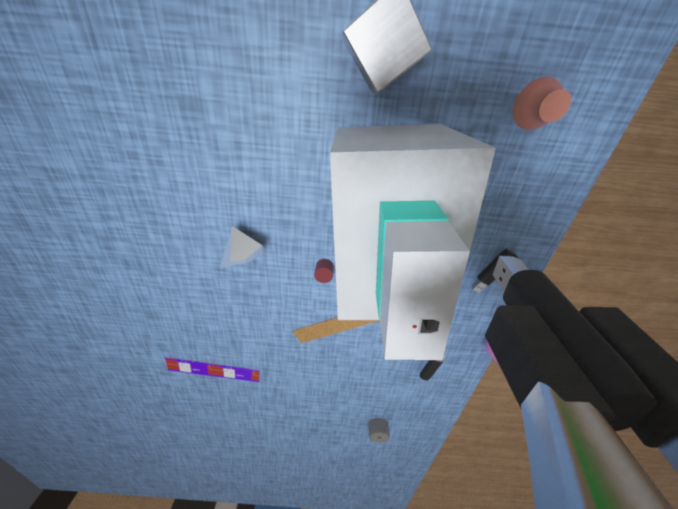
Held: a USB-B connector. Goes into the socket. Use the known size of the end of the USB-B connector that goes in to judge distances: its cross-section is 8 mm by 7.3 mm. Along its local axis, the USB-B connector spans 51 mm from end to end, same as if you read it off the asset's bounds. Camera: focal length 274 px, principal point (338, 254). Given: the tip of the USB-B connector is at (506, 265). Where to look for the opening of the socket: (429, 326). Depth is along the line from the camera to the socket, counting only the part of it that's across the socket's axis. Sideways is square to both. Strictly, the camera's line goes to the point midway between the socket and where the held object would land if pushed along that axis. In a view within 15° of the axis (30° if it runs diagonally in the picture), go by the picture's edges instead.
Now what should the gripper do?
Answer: Tilt the USB-B connector's back end 3° to the right, pivoting on its leading end. Shift the USB-B connector 35.9 mm to the left and 21.0 mm away from the viewer. Then guide it straight in.
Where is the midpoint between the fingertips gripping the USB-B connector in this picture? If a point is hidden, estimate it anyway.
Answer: (547, 322)
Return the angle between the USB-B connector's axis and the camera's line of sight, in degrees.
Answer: 42°
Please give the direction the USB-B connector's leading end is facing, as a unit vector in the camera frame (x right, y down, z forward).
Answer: [0.09, -0.53, 0.84]
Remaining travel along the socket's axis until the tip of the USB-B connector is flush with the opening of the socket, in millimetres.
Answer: 6.3 mm
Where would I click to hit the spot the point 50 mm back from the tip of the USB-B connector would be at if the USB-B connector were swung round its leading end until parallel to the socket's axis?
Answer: (630, 408)
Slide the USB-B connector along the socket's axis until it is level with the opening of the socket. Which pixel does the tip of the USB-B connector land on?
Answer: (498, 256)
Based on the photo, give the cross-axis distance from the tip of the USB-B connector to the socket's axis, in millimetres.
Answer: 41.6 mm
